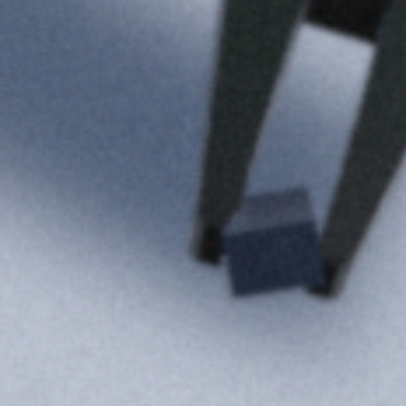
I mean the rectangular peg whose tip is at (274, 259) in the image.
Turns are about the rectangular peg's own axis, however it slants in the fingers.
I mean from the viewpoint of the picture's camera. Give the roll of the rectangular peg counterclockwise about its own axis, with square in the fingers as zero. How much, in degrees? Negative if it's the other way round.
26

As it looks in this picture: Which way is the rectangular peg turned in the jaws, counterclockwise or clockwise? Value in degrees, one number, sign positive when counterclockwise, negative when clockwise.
26

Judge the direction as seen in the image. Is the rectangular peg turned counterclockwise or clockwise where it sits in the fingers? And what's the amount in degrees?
26° counterclockwise

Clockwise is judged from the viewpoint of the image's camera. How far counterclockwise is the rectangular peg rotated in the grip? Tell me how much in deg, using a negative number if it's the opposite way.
26
